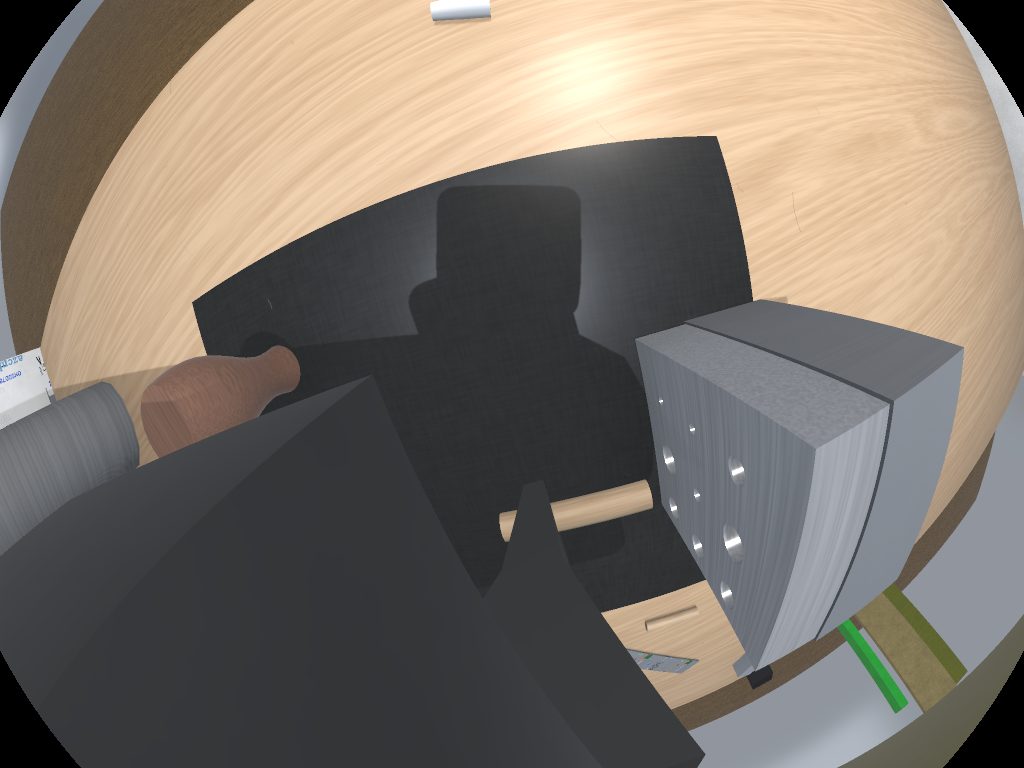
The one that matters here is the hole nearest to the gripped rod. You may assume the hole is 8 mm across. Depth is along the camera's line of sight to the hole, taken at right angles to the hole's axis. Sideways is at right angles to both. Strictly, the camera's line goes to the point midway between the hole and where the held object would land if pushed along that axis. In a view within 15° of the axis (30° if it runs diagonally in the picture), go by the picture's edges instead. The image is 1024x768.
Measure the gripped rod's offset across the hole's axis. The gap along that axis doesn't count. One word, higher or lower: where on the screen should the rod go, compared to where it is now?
lower
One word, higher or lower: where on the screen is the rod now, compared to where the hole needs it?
higher
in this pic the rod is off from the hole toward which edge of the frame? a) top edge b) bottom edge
a
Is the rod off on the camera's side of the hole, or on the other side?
the other side
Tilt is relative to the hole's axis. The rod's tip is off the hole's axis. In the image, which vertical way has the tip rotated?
Down
